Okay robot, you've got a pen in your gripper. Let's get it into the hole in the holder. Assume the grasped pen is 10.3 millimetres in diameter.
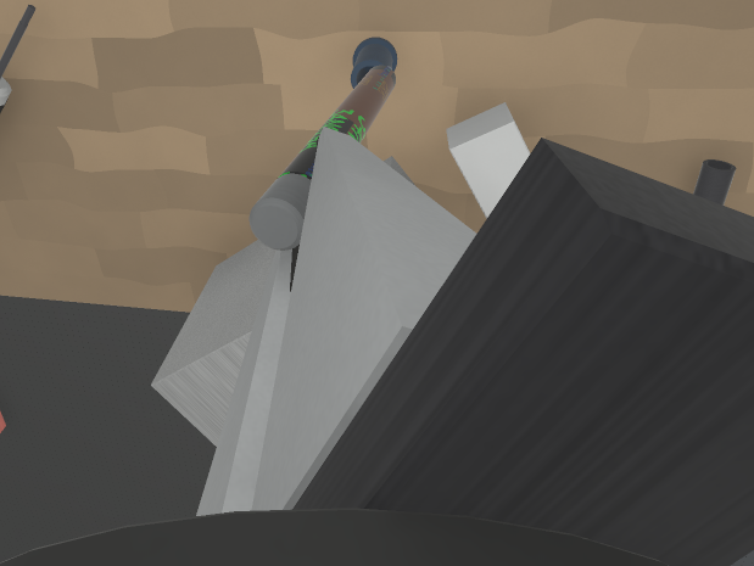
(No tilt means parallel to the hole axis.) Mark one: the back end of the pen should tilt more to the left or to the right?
right
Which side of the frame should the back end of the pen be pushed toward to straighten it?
Right
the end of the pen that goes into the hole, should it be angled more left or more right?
left
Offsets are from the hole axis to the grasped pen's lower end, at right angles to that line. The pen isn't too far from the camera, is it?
No, it isn't.
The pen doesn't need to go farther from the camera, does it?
Yes, it does.
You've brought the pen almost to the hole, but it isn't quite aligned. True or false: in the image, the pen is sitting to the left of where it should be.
False
